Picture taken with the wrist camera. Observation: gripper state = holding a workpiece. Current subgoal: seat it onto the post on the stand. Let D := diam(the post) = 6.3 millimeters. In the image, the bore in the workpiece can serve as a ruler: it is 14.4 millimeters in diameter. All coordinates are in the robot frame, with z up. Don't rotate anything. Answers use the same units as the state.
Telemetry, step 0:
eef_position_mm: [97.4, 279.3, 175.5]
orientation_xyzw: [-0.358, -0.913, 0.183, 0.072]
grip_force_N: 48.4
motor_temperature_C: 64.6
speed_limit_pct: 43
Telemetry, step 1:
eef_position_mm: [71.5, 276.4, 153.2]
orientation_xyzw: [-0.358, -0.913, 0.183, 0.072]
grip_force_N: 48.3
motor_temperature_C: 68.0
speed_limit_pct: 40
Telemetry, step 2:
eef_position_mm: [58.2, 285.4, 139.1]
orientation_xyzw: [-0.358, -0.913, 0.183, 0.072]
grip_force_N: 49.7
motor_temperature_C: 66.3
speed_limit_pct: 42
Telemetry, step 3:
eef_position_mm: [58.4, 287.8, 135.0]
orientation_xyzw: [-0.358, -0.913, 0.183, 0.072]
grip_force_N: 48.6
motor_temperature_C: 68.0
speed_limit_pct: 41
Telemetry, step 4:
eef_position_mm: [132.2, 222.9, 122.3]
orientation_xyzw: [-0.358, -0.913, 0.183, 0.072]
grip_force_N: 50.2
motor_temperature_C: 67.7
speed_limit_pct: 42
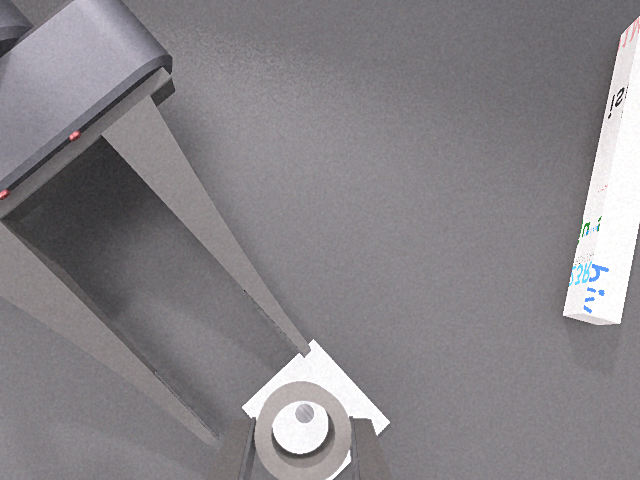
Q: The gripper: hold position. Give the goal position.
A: [132.2, 222.9, 122.3]
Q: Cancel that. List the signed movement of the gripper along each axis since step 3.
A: [73.8, -64.9, -12.7]
